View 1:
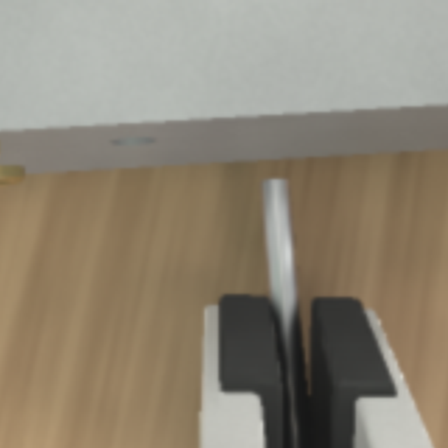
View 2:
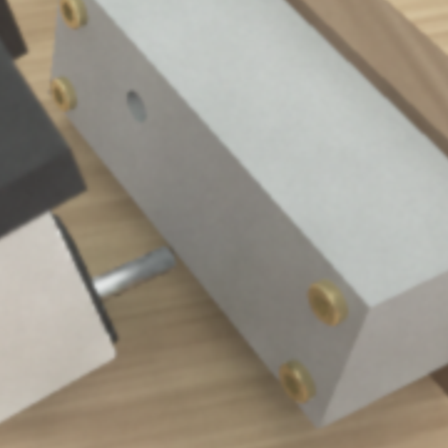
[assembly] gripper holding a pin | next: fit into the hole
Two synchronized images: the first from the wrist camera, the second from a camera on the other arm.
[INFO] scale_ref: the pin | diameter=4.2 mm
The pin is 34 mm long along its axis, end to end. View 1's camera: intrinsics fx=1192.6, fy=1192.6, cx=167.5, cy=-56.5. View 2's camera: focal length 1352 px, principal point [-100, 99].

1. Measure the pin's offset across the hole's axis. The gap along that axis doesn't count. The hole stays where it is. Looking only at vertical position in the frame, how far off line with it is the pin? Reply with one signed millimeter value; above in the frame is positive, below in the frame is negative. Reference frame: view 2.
-23 mm
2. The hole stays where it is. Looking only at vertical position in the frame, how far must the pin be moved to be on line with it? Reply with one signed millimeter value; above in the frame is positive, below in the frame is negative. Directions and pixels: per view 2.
+23 mm
